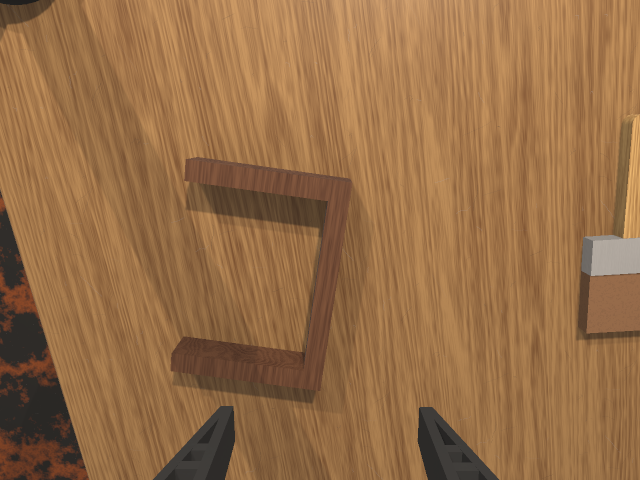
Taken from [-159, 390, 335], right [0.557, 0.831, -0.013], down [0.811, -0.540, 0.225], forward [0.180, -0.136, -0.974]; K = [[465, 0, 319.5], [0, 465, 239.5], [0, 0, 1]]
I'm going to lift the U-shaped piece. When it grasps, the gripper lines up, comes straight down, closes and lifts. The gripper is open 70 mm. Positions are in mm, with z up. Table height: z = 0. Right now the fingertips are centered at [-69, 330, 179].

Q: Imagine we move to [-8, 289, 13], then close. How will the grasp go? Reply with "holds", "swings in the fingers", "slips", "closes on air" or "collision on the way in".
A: collision on the way in

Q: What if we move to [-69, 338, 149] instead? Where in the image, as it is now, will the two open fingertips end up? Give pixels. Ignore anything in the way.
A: [261, 373] and [420, 373]

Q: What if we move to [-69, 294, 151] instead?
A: [181, 424] and [336, 425]

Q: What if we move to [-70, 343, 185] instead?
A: [258, 414] and [451, 415]

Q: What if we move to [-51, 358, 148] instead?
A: [321, 382] and [479, 383]

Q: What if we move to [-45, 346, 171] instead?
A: [304, 437] and [479, 438]

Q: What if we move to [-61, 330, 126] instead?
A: [264, 371] and [406, 371]

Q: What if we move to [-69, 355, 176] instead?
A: [287, 387] and [471, 388]
